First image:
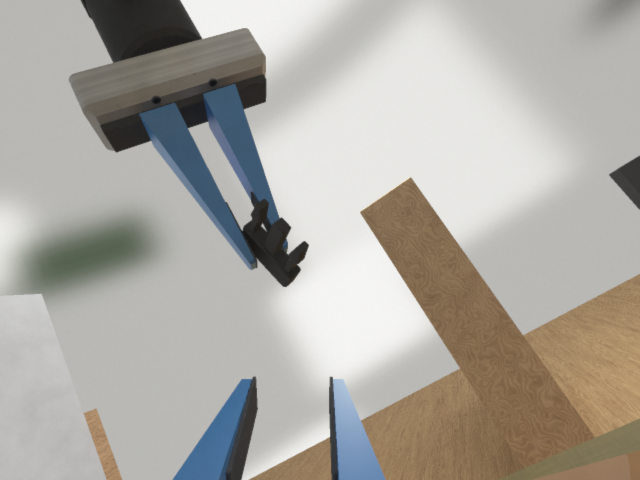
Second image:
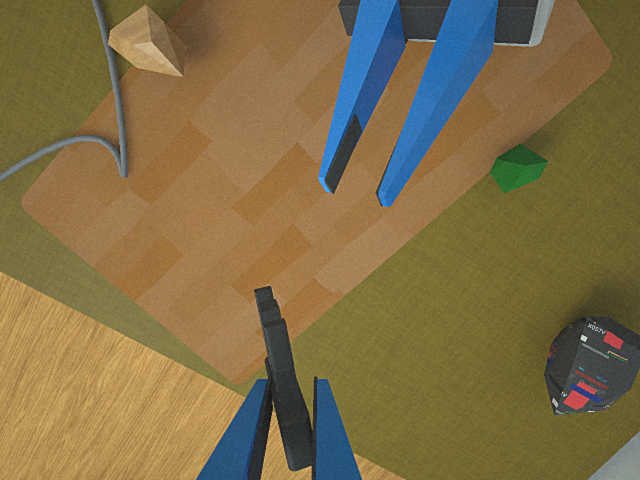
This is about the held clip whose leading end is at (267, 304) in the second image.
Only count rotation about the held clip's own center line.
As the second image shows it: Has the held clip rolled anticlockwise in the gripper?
Yes

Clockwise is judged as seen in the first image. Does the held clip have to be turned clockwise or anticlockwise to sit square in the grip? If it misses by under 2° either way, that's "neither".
Clockwise

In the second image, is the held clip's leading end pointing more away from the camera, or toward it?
Toward
